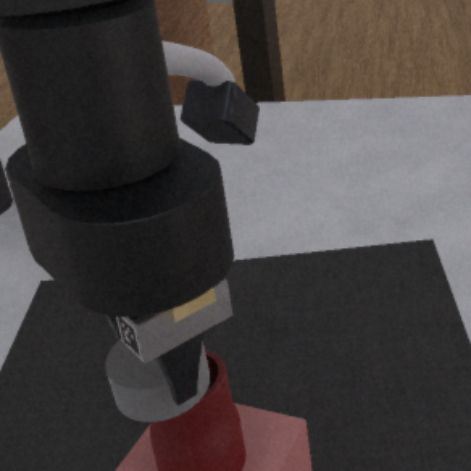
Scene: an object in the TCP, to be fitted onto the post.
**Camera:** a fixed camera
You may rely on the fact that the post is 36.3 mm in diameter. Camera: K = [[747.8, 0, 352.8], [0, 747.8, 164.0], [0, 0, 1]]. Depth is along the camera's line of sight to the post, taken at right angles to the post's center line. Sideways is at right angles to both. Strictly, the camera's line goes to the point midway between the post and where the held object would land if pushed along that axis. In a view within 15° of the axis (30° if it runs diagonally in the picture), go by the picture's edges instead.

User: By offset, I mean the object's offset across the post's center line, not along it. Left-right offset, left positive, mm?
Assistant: 9.5 mm

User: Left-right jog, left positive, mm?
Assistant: -9.5 mm

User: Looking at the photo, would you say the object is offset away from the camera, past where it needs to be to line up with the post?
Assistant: No
